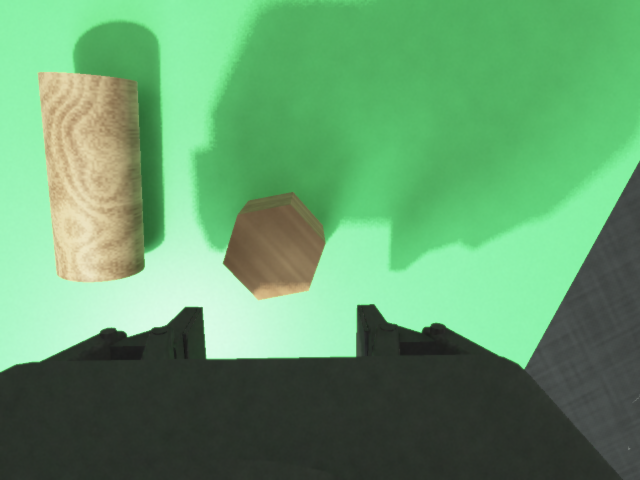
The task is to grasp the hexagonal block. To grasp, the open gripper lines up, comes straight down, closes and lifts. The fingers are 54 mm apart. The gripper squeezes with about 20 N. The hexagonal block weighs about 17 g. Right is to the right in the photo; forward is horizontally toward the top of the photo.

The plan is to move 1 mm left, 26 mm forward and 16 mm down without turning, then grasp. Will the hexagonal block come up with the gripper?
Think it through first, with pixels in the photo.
Open fingertips: (208, 252) and (351, 251)
Their height above the table: 24 mm
Way in: clear.
The fingers overlap it by 7 mm from their tips.
Width at the pads: 36 mm
Once gripped, the pads press on it head-on.
Weight: about 17 g
Center of mass: (276, 242), 1 mm horizontally from the middle of where it's gripped
The pads can hold that.
Answer: Yes

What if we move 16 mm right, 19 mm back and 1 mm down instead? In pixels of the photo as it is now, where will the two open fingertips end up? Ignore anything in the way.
(252, 379) and (398, 377)

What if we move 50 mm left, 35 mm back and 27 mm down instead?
(108, 380) and (234, 378)
